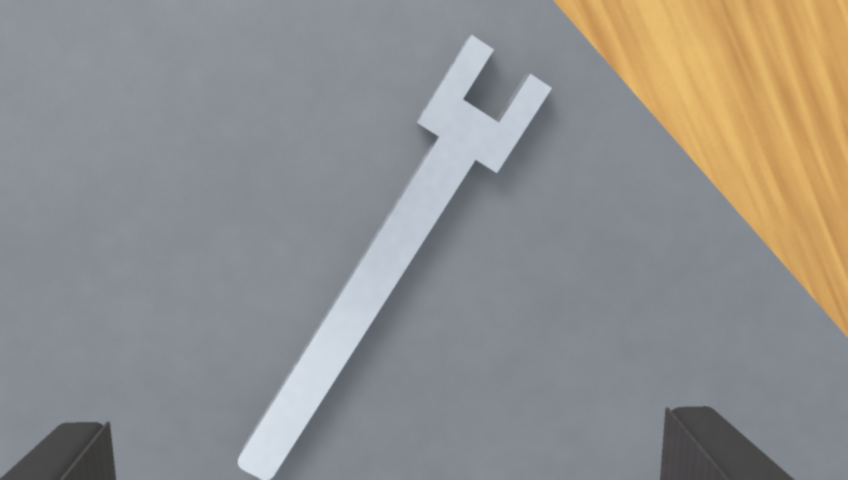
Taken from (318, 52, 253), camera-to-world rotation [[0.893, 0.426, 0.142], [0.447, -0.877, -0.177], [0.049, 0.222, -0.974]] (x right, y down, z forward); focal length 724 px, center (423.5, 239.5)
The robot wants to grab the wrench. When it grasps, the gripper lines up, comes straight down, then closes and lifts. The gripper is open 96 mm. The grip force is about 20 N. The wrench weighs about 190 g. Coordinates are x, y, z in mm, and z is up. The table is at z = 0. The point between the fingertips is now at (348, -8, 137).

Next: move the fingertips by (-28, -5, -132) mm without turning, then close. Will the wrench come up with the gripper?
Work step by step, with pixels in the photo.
Open fingertips: (173, 249) and (450, 245)
Their height above the table: 5 mm
Way in: clear.
The fingers overlap it by 3 mm from their tips.
Width at the pads: 22 mm
Once gripped, the pads press on it head-on.
Weight: about 190 g
Center of mass: (386, 257), 5 mm horizontally from the middle of where it's gripped
The pads can hold that.
Answer: Yes.

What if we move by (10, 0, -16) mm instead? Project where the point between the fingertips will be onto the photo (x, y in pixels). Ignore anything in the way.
(436, 440)

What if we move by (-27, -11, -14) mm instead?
(241, 416)

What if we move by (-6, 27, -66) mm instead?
(415, 233)

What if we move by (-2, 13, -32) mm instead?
(410, 333)

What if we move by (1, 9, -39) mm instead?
(412, 343)

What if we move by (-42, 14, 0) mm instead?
(201, 294)
